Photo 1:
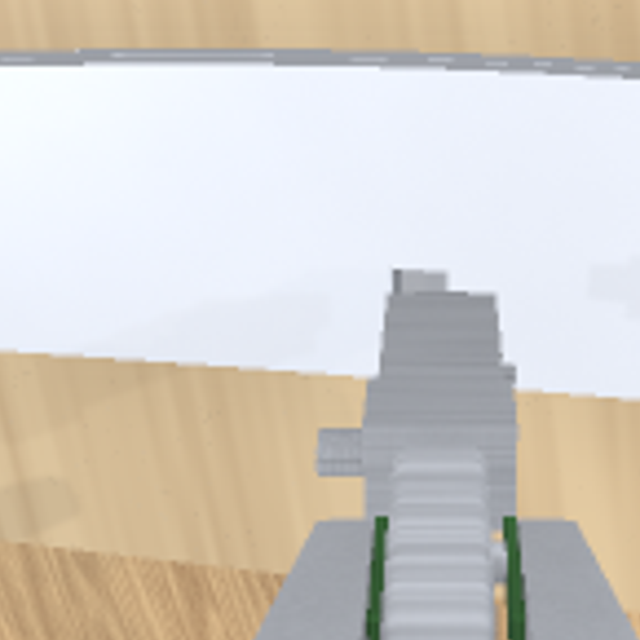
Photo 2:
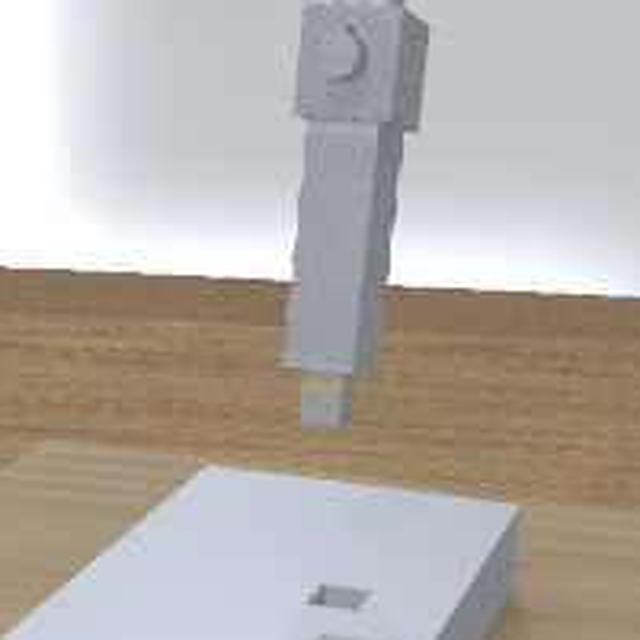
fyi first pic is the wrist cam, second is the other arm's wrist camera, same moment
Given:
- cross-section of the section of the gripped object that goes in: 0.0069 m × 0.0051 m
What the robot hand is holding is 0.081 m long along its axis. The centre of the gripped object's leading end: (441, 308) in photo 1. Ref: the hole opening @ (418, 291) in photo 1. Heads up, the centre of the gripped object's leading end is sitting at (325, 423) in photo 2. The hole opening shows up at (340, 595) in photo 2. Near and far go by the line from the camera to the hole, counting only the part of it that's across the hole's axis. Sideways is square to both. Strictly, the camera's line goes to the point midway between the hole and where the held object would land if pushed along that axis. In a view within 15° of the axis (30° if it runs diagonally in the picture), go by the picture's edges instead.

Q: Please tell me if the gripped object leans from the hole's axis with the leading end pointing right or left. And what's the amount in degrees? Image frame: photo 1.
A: Left, 10°
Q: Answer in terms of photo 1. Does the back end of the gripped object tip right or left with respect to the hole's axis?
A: Right
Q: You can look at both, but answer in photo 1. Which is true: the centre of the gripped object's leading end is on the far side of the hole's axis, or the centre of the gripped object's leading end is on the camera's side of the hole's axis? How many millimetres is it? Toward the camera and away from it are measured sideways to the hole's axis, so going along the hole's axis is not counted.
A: Camera's side, 8.0 mm
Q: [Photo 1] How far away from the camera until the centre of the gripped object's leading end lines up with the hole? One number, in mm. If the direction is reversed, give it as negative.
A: 8.0
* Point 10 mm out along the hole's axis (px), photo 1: (402, 315)
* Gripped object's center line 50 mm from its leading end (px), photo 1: (439, 490)
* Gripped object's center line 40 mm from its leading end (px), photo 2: (361, 83)
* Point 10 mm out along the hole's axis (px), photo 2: (344, 518)
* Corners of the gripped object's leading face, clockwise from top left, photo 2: (298, 422), (312, 420), (351, 424), (338, 427)
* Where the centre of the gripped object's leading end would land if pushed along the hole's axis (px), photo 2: (317, 571)
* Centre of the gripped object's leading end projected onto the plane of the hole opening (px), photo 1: (468, 262)
